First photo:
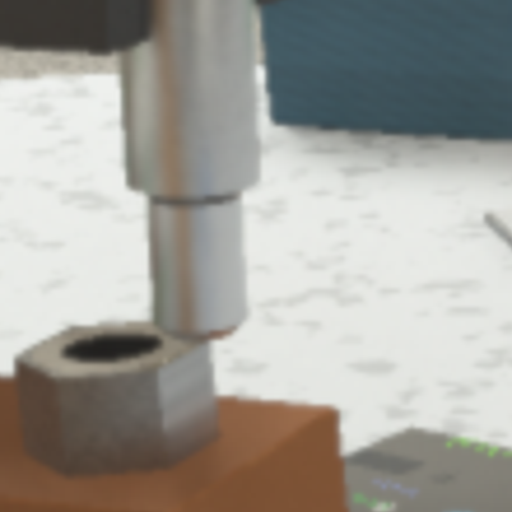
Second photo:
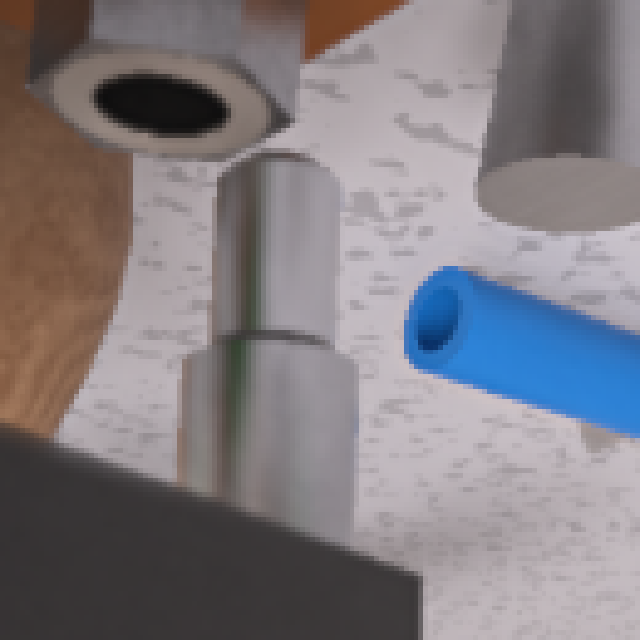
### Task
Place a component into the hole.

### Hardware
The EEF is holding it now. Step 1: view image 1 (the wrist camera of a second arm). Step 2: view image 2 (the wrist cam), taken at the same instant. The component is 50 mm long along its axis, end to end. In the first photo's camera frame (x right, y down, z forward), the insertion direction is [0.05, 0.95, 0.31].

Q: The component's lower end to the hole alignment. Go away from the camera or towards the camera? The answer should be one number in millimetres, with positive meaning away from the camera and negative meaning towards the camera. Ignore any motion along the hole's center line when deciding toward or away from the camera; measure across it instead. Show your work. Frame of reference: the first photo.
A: The first photo: tip at (201, 332), hole at (111, 347)
The second photo: tip at (279, 169), hole at (161, 106)
Let g be the gap along the axis, d the offset away from the first photo's camera, and s the offset to the right in the first photo
s ≈ 8.1 mm
In the first photo it looks 0.5 mm out along the axis: 0.96 g + 0.29 d = 0.5
In the second photo it looks 3.0 mm out along the axis: 0.9 g - 0.43 d - 0.05 s = 3.0
Solving: g = 1.8 mm, d = -4.2 mm
So: 4.2
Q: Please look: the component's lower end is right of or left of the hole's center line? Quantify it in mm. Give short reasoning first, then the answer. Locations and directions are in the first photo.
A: Tip at (201, 332), hole at (111, 347)
Gap along the axis ≈ 1.8 mm
Pushed straight in, it lands at (203, 351)
Its miss has a component of 90.2 px right
Scale that way ≈ 11.19 px/mm
Offset = 90.2 / 11.19 = 8.1 mm
So: right, 8.1 mm
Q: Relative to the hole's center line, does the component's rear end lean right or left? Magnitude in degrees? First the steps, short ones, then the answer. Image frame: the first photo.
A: Tip at (201, 332)
20 mm back along its center line: (190, 115)
If it were straight, that would be at (178, 116)
The difference has a component of 11.9 px right
At about 11.47 px/mm, that's 11.9 / 11.47 = 1.0 mm
Its rear end leans asin(1.0 / 20) = 3° that way, so its tip points left
So: right, 3°
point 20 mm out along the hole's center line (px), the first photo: (87, 134)
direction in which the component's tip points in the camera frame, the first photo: [0.00, 0.96, 0.29]
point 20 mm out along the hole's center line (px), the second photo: (129, 402)
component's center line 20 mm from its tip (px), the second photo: (267, 456)
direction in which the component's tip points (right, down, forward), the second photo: [0.04, -0.99, 0.12]
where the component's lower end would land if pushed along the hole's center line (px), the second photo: (282, 144)
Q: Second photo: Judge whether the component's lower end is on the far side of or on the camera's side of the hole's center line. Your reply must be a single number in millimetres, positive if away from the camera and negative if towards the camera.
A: 3.6
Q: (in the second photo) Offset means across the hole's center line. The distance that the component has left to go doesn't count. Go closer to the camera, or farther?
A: Closer.
